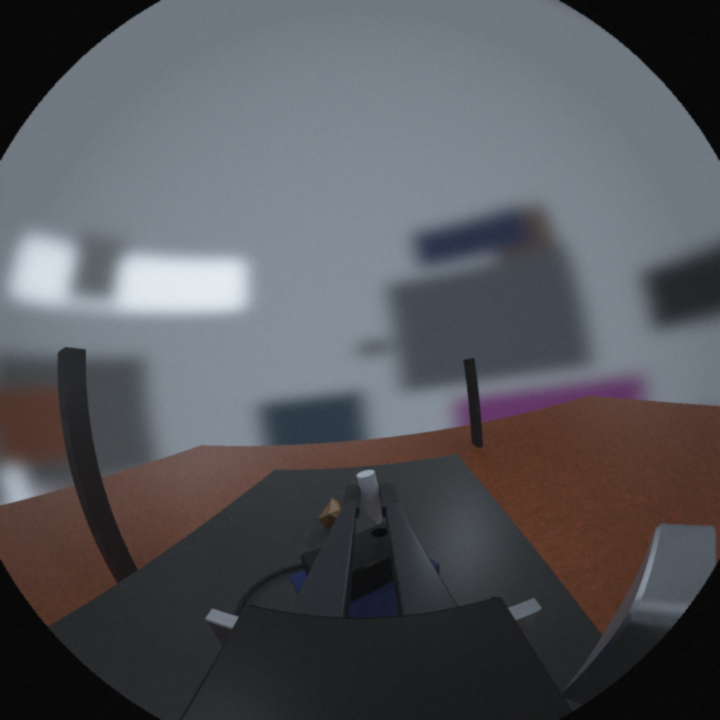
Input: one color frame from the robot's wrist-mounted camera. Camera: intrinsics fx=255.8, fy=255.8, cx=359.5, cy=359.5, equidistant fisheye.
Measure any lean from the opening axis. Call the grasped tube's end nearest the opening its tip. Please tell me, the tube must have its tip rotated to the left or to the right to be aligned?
To the left.
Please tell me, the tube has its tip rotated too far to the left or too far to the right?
Too far to the right.
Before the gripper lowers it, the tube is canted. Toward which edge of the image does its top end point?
Left
